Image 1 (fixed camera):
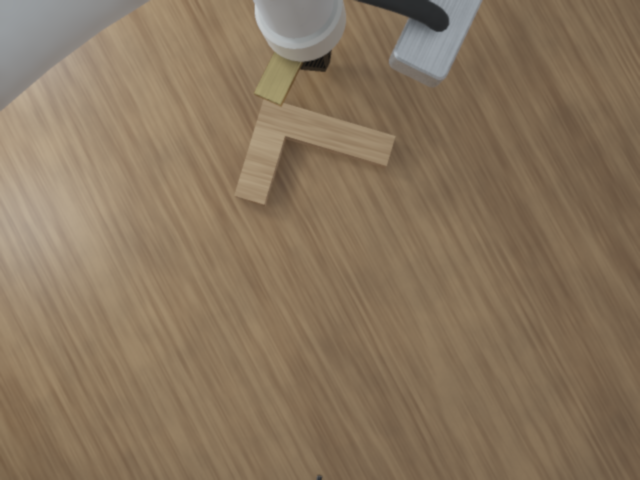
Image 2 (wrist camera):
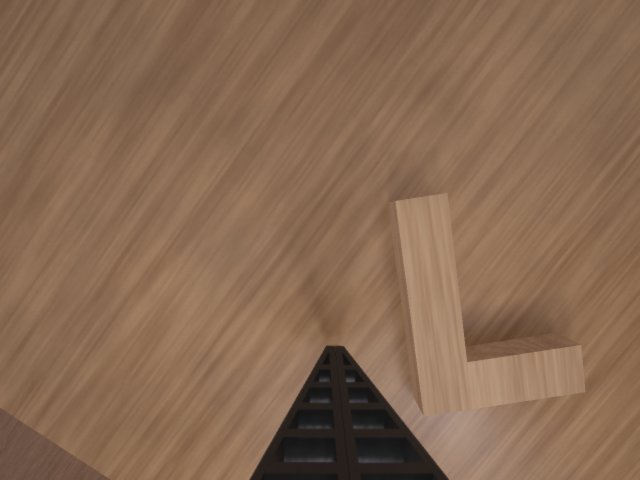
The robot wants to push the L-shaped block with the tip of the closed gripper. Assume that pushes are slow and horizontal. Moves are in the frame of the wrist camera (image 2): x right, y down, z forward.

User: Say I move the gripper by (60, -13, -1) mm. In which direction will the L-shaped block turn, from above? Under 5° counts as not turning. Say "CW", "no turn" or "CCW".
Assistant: no turn

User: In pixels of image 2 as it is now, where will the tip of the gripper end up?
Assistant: (441, 333)

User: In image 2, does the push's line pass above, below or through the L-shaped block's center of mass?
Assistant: Through it

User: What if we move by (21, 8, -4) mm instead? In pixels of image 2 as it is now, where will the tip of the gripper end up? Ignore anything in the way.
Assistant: (372, 373)

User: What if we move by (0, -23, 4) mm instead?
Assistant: (334, 313)
